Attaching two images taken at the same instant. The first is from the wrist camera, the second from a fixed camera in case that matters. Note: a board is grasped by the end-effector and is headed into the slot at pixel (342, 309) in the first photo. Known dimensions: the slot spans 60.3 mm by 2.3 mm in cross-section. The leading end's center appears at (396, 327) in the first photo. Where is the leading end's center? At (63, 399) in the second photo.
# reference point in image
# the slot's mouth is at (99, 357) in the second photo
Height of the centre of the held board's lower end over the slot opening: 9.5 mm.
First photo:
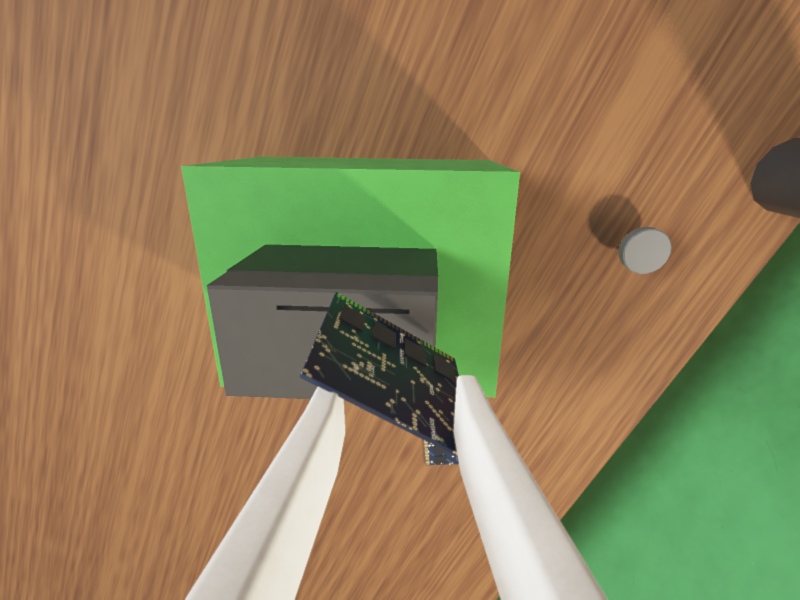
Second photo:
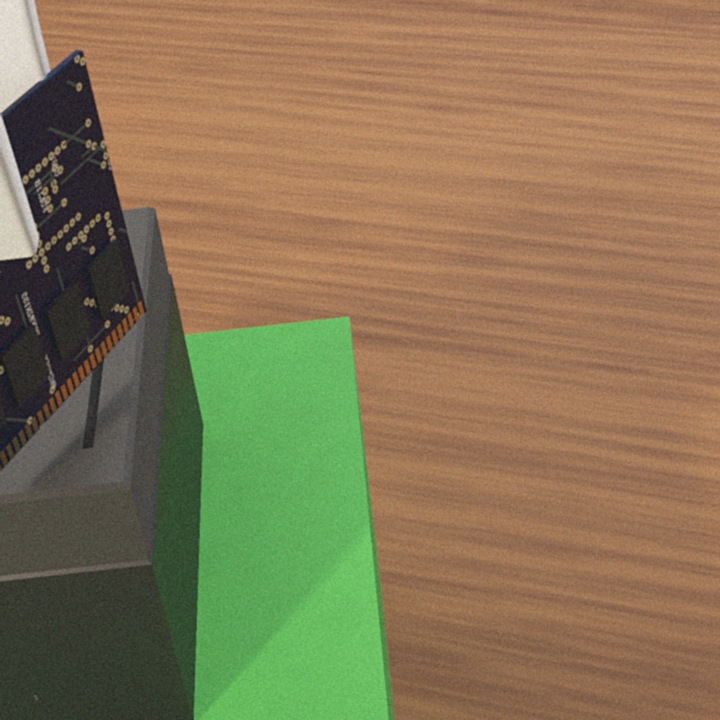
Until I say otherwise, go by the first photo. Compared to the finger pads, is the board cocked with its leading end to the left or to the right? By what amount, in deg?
0 degrees
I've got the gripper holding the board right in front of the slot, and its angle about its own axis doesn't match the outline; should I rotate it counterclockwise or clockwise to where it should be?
Rotate it 31° counterclockwise.
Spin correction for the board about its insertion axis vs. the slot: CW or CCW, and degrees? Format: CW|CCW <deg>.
CCW 31
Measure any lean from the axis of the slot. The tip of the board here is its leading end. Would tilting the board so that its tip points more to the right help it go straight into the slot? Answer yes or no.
yes
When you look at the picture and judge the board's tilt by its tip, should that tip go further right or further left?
The tip should go further right.
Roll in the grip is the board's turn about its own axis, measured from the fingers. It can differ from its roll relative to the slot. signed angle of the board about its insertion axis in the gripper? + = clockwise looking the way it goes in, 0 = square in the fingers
+31°
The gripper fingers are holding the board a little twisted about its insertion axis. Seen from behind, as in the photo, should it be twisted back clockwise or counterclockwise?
Counterclockwise
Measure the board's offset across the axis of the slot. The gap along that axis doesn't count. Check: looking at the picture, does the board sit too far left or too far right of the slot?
Too far right
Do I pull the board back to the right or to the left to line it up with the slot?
left
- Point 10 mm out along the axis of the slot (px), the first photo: (338, 318)
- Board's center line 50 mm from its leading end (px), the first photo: (394, 394)
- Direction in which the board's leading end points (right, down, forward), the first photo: [-0.01, -0.37, 0.93]
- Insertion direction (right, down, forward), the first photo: [0.05, -0.37, 0.93]
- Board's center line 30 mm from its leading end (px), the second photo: (27, 286)
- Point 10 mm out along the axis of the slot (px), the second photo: (89, 321)
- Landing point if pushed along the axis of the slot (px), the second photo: (73, 434)
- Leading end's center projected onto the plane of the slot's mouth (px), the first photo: (398, 318)
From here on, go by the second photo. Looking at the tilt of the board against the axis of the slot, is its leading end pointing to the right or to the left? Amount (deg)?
Right, 1 degree
